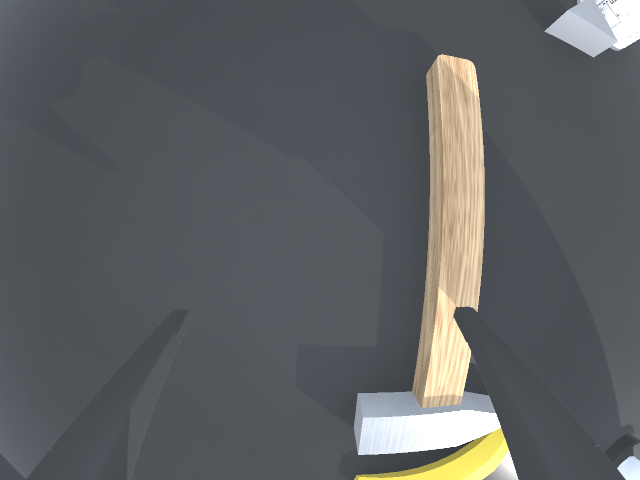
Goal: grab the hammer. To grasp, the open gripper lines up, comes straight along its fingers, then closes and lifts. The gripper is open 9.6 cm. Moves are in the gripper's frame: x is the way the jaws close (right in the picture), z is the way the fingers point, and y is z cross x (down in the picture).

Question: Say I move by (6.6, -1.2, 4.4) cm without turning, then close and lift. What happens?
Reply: It swings in the fingers, since they grip too far from its center of mass.

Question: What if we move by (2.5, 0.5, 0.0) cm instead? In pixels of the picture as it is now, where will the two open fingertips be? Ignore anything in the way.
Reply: (258, 327) and (505, 316)

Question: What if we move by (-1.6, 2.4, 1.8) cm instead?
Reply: (186, 326) and (395, 329)

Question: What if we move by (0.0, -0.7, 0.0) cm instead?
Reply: (186, 298) and (458, 295)

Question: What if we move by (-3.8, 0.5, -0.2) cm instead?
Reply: (113, 318) and (350, 331)

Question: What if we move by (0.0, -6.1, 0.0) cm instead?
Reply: (153, 143) and (489, 139)

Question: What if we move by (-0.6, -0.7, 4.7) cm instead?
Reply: (211, 240) and (411, 238)

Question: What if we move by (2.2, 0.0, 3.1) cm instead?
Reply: (262, 269) and (472, 265)

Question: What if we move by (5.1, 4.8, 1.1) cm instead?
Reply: (329, 377) and (509, 359)
